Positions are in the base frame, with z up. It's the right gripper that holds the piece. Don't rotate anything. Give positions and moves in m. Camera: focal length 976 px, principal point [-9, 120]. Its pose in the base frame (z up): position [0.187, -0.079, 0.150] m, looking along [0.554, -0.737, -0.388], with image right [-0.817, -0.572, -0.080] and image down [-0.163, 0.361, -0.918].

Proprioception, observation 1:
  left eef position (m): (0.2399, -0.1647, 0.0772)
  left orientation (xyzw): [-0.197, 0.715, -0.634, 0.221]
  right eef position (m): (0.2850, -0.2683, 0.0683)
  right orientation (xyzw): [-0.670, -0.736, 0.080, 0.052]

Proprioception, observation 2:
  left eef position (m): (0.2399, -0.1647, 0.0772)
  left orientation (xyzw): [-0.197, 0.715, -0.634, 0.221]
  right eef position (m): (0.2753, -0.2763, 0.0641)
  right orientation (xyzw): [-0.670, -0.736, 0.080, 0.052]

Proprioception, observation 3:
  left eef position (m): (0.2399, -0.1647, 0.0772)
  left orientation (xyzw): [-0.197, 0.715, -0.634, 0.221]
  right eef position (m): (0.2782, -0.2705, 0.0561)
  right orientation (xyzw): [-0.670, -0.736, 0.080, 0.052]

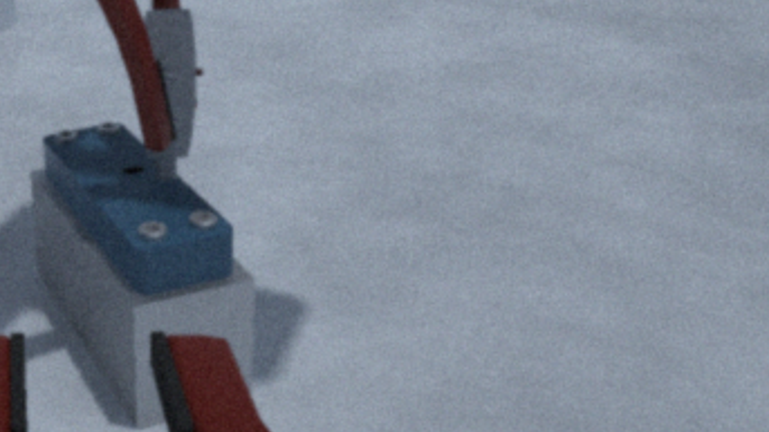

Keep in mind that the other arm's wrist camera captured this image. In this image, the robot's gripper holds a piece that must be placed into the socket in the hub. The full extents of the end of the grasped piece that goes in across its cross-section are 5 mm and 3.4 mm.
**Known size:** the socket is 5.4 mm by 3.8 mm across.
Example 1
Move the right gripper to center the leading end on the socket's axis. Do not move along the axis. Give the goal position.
(0.2873, -0.2707, 0.0561)
